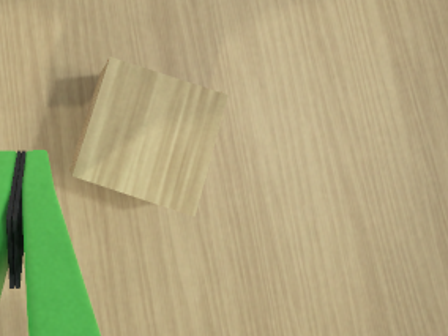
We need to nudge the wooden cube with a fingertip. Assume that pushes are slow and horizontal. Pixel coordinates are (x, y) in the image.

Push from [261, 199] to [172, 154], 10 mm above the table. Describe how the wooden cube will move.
It slides along with almost no turn.
